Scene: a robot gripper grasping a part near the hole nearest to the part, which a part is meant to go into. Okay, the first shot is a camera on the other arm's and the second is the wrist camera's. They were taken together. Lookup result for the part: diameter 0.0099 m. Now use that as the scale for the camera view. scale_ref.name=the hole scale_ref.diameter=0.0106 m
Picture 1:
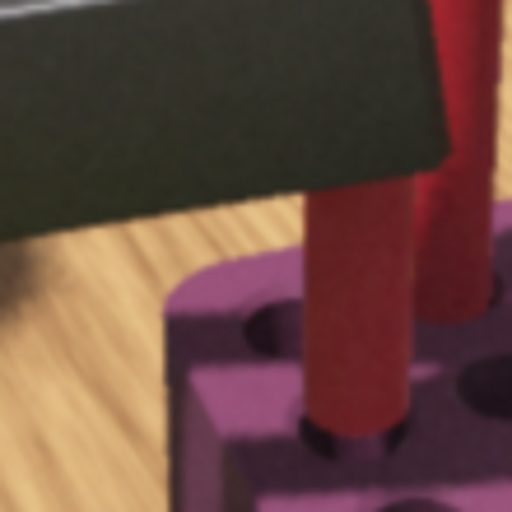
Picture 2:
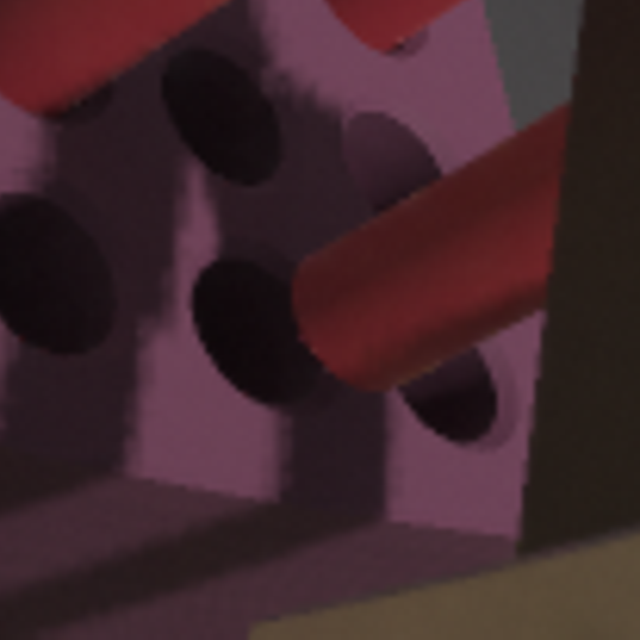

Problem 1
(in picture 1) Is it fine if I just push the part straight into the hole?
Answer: No. Move the part 3.1 mm further from the camera. Then slide it straight in.
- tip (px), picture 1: [356, 410]
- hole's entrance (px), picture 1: [353, 418]
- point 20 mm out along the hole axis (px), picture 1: [356, 244]
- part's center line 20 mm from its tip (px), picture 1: [358, 232]
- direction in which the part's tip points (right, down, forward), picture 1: [-0.04, 0.88, 0.47]
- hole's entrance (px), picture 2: [267, 325]
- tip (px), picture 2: [340, 328]
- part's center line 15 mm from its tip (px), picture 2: [507, 234]
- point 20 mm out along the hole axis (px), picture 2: [488, 200]
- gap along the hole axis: 3.4 mm
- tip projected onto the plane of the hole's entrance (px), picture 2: [305, 347]
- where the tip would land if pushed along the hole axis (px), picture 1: [355, 439]
